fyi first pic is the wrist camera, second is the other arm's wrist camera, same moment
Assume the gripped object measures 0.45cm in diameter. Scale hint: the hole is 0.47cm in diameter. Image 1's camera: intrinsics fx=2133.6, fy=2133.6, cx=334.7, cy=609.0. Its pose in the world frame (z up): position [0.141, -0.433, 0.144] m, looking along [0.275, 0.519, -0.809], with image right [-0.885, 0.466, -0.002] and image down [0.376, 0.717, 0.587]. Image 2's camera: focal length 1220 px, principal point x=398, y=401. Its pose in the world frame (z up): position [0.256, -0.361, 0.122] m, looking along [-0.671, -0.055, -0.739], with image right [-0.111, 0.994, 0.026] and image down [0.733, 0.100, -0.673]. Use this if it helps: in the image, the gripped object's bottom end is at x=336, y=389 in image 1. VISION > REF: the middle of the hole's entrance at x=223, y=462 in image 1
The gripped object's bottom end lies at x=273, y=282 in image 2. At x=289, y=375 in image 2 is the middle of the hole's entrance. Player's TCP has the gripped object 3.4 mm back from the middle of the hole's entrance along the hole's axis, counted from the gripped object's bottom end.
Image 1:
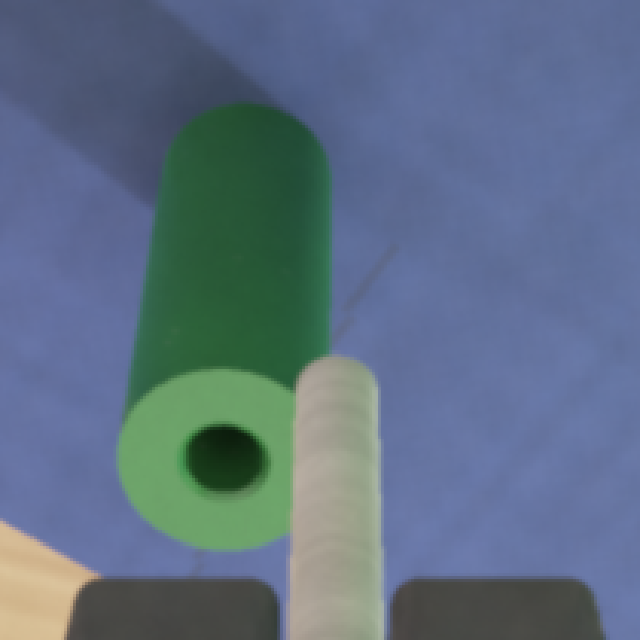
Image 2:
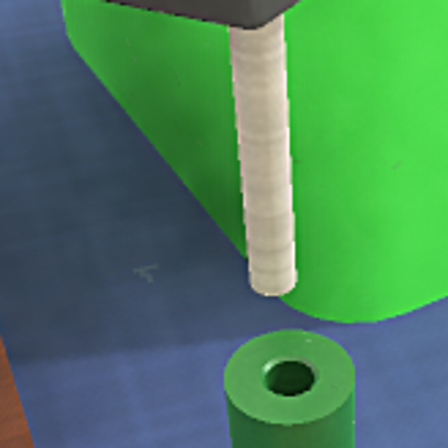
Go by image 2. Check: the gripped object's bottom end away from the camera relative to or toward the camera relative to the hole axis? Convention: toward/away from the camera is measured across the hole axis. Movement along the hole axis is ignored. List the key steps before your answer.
Image 2: tip at x=273, y=282, hole at x=289, y=375
Image 1: tip at x=336, y=389, hole at x=223, y=462
Let g be the gap along the axis, d the offset away from image 2's camera, and s the offset to the right in image 2
s ≈ -1.0 mm
In image 2 it looks 9.2 mm out along the axis: 0.69 g + 0.72 d = 9.2
In image 1 it looks -4.6 mm out along the axis: 0.53 g - 0.61 d + 0.59 s = -4.6
Solving: g = 3.4 mm, d = 9.5 mm
Final answer: Away
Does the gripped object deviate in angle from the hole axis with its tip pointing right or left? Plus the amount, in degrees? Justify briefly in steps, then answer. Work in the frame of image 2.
Tip at x=273, y=282
20 mm back along its center line: x=261, y=108
If it were straight, that would be at x=261, y=108
The difference has a component of 0.0 px left
At about 11.74 px/mm, that's 0.0 / 11.74 = 0.0 mm
Its rear end leans asin(0.0 / 20) = 0° that way
Final answer: 0 deg
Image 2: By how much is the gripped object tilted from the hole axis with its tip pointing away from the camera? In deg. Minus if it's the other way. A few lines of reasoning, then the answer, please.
If it were straight, the gripped object would be seen about 48° from end-on
It's seen about 48° from end-on
Its rear end leans 48 - 48 = 0°
Final answer: 0
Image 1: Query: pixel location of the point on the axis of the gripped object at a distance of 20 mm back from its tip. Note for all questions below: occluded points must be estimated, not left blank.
x=336, y=601
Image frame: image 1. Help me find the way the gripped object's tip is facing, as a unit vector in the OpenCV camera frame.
[0.00, -0.59, 0.81]
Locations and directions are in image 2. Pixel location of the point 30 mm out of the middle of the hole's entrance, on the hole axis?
x=274, y=106
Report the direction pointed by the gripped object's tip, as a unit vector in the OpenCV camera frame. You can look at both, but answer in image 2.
[-0.03, 0.67, 0.74]
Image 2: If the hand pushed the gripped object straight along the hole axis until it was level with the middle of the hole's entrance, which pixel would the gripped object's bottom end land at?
x=274, y=307
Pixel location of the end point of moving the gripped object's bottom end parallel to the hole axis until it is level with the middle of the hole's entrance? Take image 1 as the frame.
x=336, y=358
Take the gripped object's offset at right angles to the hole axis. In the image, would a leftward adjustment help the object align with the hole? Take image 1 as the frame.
Yes
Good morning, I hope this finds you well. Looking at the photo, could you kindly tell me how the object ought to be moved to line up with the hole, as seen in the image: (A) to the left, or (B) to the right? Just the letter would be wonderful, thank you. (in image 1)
A
